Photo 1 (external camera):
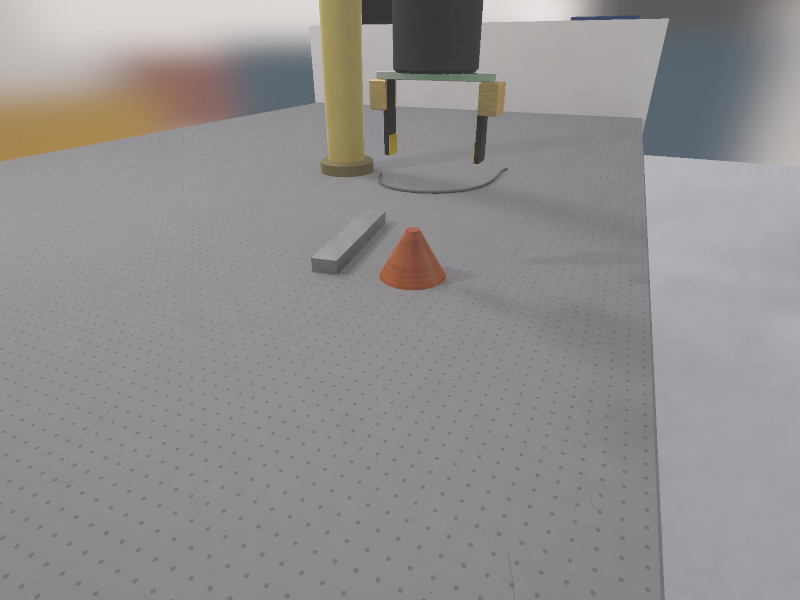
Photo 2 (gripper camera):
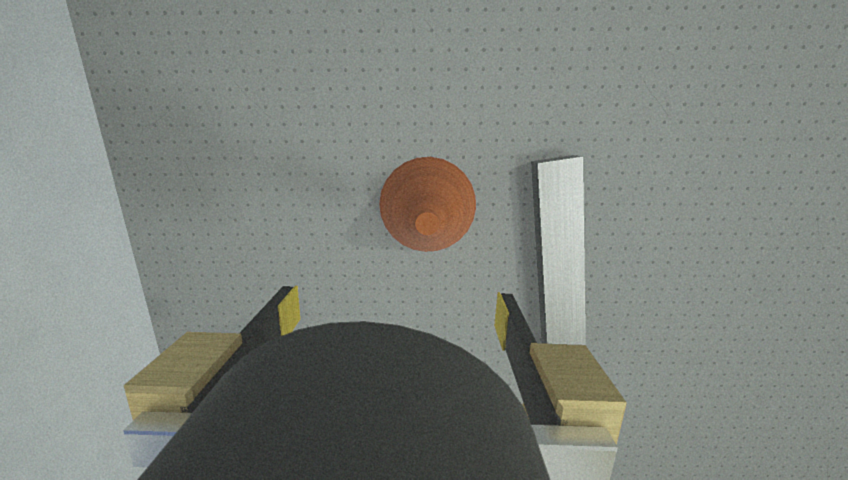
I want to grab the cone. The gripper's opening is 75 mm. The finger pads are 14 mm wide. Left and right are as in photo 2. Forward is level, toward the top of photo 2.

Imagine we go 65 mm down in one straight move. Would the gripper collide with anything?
No.
